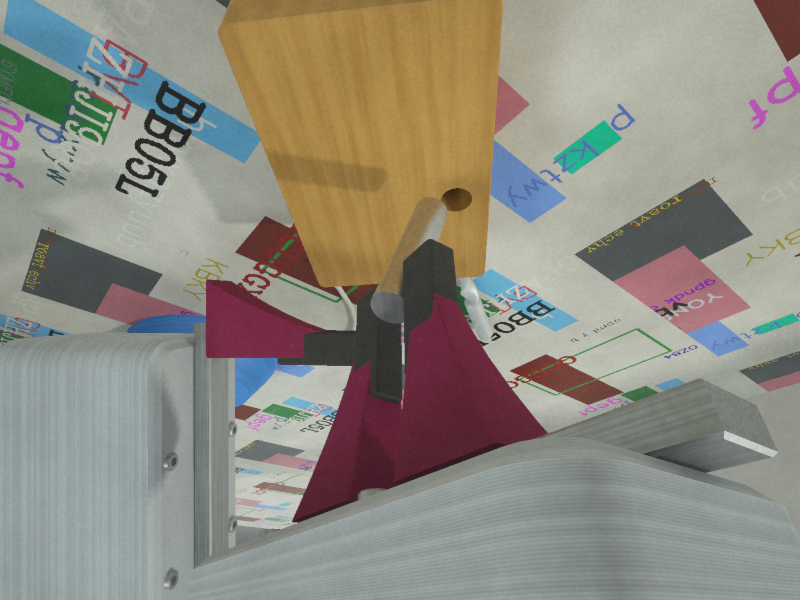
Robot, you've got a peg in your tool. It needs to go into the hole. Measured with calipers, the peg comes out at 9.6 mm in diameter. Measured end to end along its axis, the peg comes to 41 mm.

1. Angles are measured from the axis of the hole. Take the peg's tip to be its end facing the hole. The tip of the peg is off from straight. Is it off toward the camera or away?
away

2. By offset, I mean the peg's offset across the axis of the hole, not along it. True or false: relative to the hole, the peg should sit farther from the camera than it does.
True

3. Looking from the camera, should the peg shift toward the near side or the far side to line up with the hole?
Far side

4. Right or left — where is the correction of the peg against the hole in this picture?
Right

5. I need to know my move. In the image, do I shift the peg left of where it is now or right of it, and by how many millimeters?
Right of it, 7.7 mm

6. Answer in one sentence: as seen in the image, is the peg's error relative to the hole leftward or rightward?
Its error is leftward.

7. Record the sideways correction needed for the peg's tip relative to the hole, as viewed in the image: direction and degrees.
Left, 14.1°
